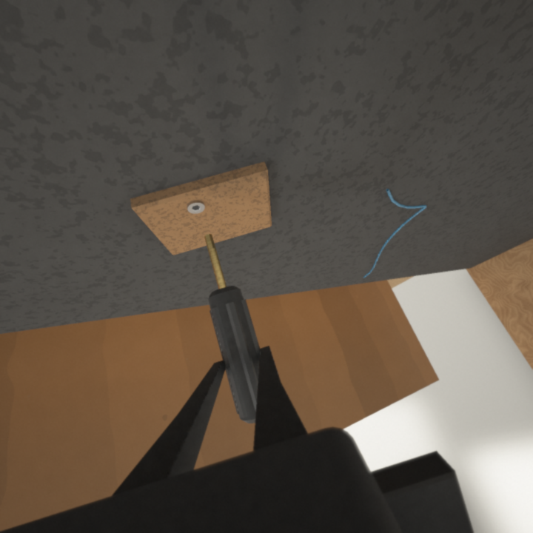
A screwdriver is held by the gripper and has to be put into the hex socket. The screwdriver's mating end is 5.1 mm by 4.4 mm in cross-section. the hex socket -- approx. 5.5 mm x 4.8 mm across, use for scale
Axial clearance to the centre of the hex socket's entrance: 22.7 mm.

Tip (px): (207, 235)
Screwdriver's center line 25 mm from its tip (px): (218, 272)
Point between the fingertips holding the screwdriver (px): (243, 357)
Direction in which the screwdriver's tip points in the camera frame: [-0.30, -0.94, 0.17]
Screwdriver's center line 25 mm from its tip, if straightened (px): (216, 269)
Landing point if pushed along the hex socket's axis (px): (200, 207)
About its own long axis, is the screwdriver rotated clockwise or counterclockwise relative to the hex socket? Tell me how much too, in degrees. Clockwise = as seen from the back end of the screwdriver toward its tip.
Can't tell exactly from this view: probably between 16.0 degrees clockwise and 32.0 degrees counterclockwise. I'd look again from closer, or from another side.
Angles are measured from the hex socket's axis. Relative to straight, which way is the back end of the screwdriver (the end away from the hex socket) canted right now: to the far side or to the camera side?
Far side
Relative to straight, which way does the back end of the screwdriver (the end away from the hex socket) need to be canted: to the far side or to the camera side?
Camera side
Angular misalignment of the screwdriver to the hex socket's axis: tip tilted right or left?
Left
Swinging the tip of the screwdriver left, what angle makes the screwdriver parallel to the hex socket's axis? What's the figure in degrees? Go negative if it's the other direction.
-1.7
